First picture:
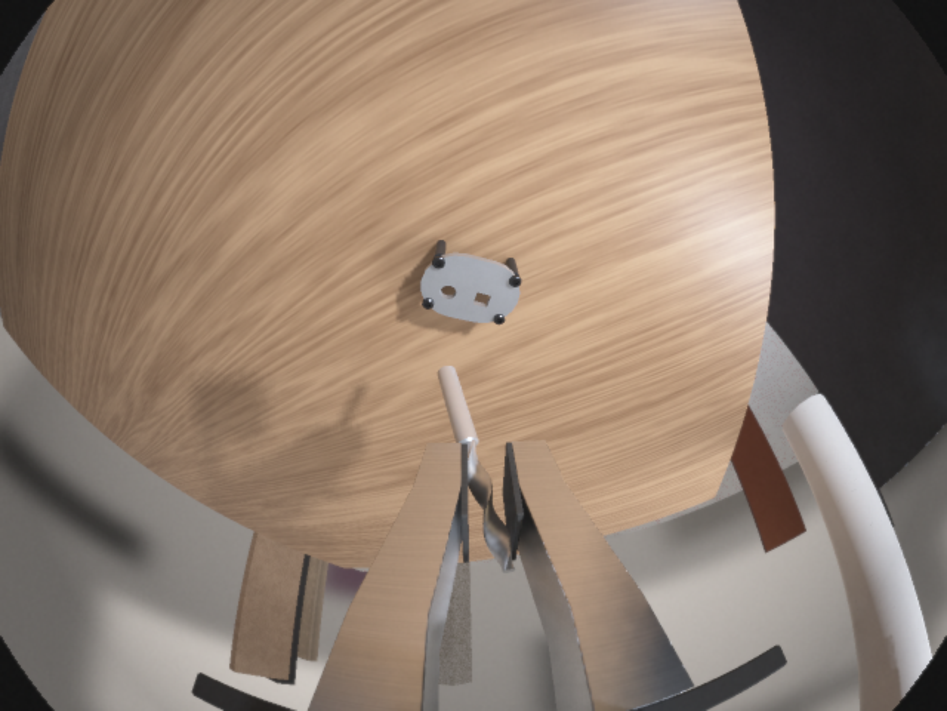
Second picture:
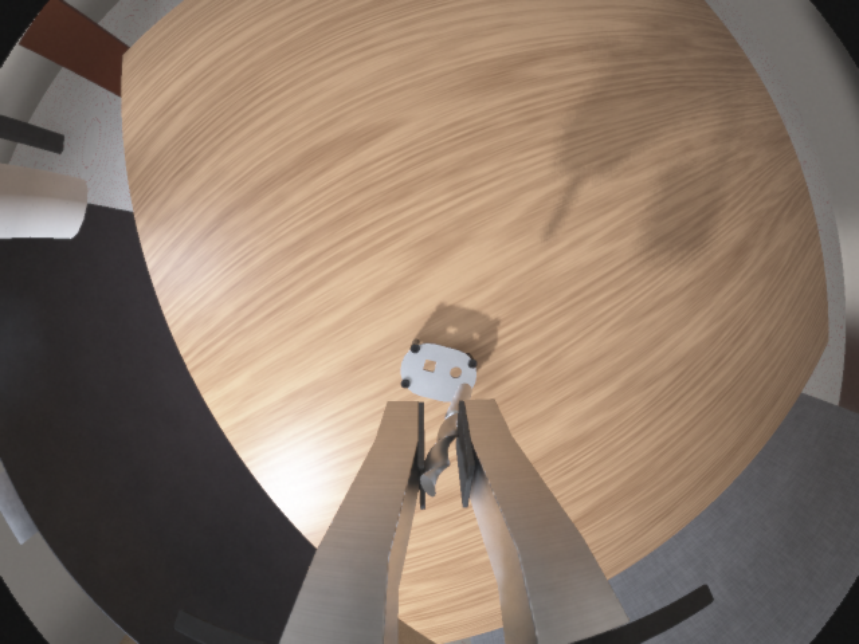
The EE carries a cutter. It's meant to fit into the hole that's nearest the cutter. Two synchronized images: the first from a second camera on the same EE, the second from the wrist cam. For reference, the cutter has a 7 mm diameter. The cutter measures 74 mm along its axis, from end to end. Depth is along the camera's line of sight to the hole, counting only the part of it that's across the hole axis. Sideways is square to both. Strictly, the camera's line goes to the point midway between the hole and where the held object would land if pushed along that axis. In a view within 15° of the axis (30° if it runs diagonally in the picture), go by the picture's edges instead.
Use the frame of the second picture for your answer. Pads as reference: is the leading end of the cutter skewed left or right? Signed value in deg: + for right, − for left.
14.0

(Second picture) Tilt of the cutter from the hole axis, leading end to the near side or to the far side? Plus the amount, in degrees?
5.2° to the far side

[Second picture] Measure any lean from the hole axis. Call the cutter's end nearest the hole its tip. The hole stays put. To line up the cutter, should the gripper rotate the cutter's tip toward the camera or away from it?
Rotate the tip 5.2° toward the camera.

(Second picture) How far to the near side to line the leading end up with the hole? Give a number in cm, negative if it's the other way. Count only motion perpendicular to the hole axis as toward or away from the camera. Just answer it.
-0.50
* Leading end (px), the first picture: (446, 371)
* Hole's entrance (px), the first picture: (448, 292)
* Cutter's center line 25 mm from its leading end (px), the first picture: (462, 425)
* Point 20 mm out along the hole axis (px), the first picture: (446, 318)
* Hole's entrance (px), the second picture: (455, 372)
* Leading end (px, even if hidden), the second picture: (464, 389)
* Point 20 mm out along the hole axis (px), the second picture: (459, 383)
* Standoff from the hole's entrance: 4.56 cm
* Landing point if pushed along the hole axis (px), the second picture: (455, 364)
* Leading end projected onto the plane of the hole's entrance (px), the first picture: (449, 301)
